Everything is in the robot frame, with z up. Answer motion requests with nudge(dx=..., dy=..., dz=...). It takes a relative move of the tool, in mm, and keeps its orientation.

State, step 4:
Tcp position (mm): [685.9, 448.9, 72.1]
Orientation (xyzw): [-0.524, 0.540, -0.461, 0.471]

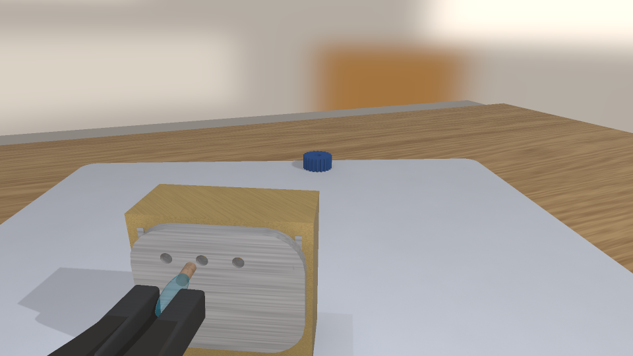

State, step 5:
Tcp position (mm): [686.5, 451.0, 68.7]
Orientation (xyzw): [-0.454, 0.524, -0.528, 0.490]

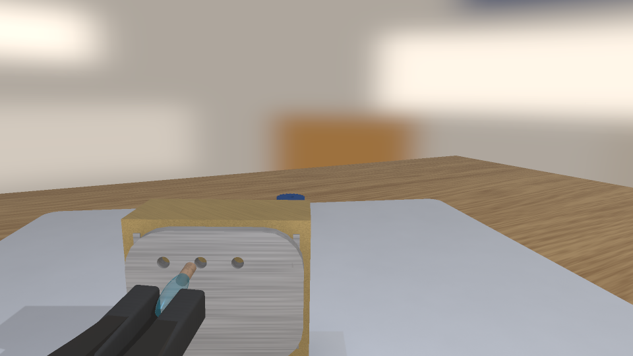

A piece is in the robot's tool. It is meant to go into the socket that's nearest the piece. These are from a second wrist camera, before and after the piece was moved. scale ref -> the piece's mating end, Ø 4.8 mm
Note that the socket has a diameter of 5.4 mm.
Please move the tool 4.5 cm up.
nudge(dx=0.0, dy=0.0, dz=45.0)
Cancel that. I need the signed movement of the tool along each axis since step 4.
[0.6, 2.1, -3.4]
